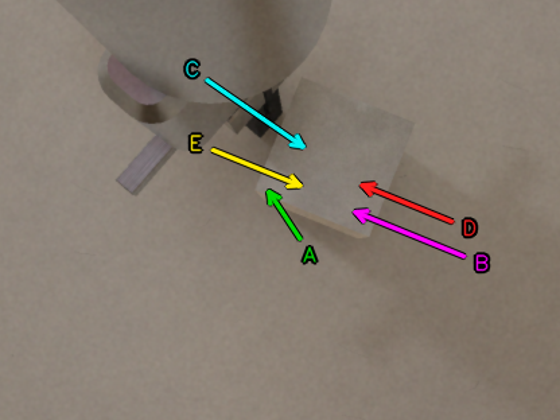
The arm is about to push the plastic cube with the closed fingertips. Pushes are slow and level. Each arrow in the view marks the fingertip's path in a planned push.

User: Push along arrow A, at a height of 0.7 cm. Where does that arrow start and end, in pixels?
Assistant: From (300, 238) to (268, 191)

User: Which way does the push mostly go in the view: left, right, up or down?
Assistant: up

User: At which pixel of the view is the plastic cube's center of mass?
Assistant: (332, 165)

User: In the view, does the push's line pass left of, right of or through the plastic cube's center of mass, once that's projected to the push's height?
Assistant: Left of it

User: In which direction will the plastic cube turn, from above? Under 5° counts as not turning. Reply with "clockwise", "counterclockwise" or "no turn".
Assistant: clockwise
